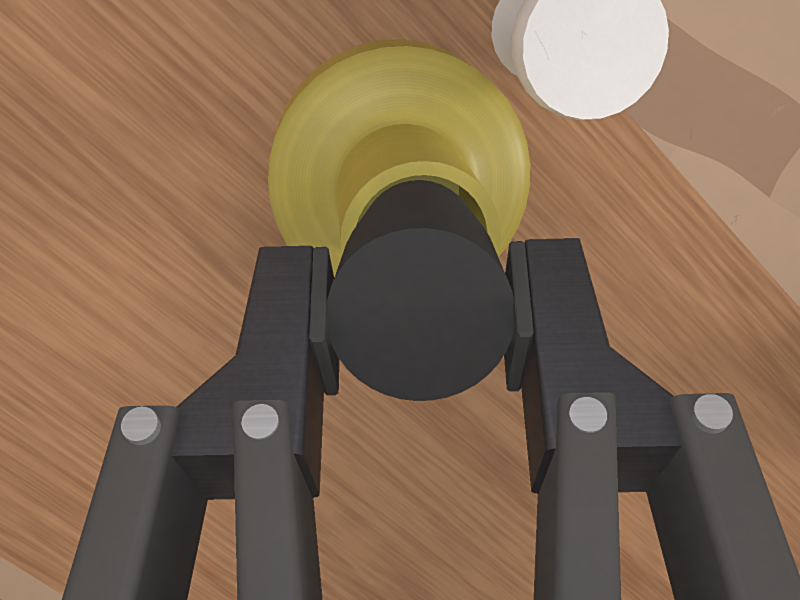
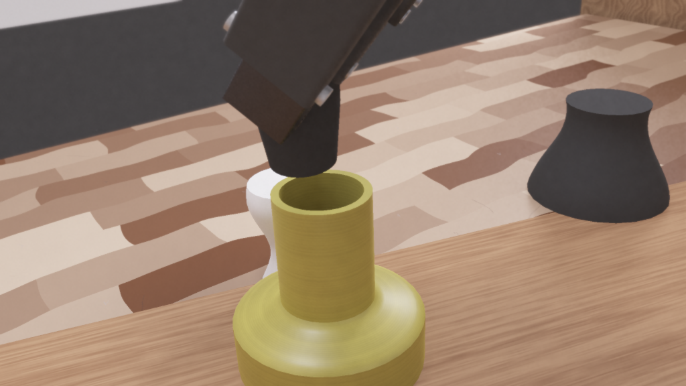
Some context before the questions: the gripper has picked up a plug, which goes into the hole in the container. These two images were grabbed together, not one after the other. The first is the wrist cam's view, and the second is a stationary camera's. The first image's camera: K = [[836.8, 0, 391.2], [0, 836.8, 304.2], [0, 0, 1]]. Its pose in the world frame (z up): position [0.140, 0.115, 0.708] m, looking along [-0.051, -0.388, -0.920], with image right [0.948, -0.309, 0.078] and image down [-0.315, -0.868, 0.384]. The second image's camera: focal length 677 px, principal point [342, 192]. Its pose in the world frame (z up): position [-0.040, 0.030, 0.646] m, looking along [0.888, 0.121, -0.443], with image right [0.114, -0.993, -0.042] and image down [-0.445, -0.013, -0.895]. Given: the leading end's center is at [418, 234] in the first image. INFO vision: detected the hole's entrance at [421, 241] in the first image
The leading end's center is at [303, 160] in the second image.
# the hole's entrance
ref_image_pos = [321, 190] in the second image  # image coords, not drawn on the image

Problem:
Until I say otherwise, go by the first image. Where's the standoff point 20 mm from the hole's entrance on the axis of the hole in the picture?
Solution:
[434, 278]

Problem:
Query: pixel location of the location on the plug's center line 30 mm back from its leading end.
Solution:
[420, 300]

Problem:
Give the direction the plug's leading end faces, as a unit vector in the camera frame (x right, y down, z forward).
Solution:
[0.02, -0.40, 0.92]

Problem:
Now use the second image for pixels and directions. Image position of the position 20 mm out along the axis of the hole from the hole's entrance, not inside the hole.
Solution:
[317, 128]

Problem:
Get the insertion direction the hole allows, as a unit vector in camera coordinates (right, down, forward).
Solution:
[0.04, 0.90, 0.44]

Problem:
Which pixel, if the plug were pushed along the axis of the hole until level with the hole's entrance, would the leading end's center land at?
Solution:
[305, 190]

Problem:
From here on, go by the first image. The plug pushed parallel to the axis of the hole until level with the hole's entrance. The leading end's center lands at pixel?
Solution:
[412, 218]

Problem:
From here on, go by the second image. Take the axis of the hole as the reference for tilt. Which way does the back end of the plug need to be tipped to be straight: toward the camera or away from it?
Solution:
The back end needs to be tipped away from the camera.

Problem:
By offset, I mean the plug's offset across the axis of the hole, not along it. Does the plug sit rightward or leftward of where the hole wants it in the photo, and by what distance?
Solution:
Leftward, 4.8 mm

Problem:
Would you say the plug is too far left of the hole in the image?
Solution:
Yes

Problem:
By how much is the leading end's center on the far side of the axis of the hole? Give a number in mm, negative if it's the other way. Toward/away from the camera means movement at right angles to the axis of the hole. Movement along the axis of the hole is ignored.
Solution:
0.7
